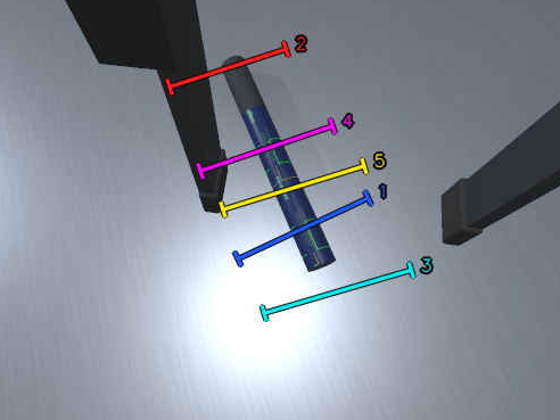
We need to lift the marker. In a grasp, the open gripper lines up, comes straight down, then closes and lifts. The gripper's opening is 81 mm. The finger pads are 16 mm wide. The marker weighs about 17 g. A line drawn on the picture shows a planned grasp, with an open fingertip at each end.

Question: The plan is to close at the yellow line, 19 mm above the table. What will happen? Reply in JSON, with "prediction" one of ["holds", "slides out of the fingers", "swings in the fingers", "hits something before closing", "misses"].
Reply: {"prediction": "misses"}
